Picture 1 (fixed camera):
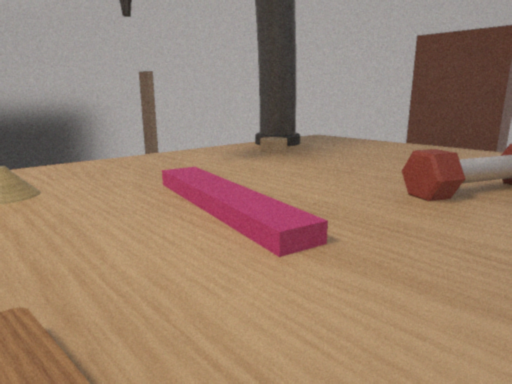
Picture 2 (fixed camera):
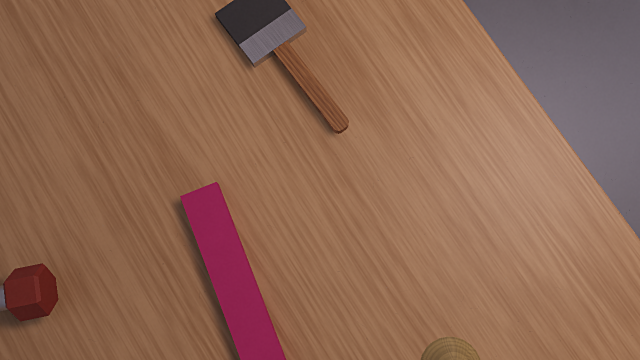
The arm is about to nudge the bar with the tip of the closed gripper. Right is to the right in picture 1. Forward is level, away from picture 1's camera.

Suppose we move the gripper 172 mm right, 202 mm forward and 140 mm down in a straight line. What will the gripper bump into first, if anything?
Nothing
